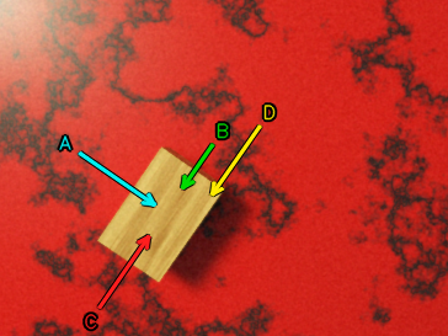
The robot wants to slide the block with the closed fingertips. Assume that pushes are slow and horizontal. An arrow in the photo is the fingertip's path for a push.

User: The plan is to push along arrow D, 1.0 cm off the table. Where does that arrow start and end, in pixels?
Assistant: From [259, 126] to [212, 194]

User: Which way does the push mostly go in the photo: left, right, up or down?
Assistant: down

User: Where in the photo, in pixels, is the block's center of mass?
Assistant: [164, 212]

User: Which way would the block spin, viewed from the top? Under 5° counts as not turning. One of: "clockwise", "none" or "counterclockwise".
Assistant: clockwise
